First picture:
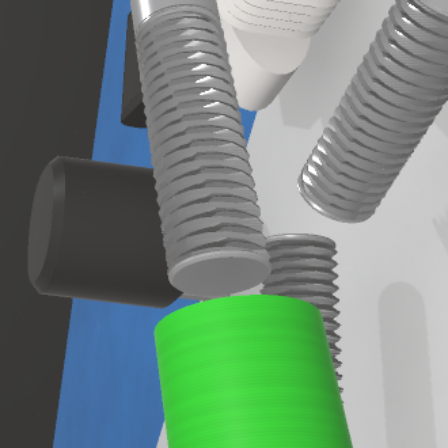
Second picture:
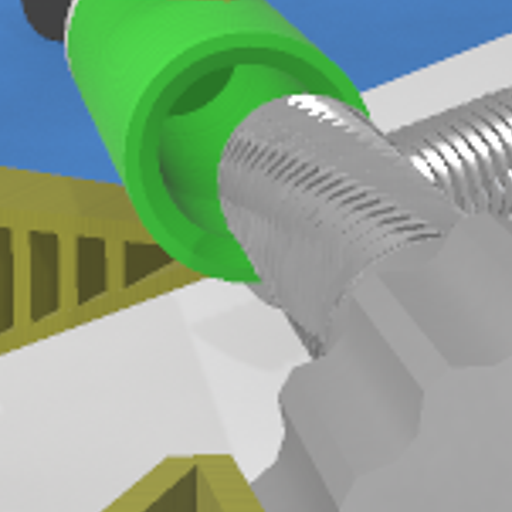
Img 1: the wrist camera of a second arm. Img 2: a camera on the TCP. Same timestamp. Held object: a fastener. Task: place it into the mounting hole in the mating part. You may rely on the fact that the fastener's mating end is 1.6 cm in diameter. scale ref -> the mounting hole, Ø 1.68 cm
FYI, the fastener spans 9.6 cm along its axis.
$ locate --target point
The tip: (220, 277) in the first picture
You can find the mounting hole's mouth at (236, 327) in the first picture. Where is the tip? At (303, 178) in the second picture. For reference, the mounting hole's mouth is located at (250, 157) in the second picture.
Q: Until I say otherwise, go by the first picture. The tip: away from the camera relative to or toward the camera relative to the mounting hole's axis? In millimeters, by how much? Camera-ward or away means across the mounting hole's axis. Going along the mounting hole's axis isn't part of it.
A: Away, 2.9 mm
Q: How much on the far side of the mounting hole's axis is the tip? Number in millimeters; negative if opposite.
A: 2.9
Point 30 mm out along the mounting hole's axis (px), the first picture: (205, 151)
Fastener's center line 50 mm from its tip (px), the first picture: (176, 26)
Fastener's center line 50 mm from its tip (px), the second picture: (449, 359)
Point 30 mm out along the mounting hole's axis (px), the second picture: (315, 245)
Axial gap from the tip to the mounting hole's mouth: 9.2 mm
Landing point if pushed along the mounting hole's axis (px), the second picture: (283, 154)
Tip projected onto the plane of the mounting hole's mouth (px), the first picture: (230, 334)
